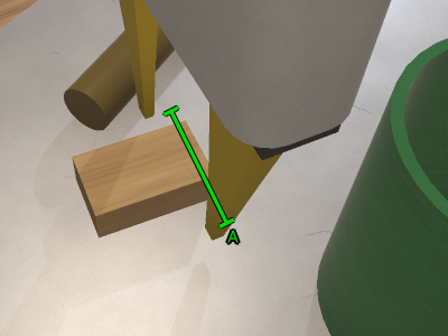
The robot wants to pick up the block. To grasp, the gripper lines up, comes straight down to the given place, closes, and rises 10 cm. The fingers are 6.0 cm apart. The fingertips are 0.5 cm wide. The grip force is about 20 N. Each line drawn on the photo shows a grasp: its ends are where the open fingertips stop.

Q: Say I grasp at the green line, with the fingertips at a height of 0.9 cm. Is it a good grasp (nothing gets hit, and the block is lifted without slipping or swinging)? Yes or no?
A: Yes
